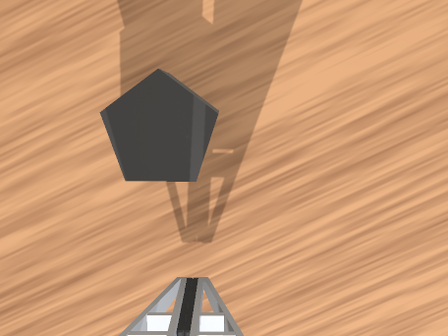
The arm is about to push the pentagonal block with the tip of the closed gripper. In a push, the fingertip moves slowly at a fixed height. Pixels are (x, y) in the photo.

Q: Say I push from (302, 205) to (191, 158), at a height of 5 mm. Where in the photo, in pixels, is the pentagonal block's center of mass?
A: (165, 129)

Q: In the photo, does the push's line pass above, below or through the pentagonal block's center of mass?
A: Below it

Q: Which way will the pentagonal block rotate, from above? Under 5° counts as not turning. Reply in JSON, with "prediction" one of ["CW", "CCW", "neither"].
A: {"prediction": "CW"}
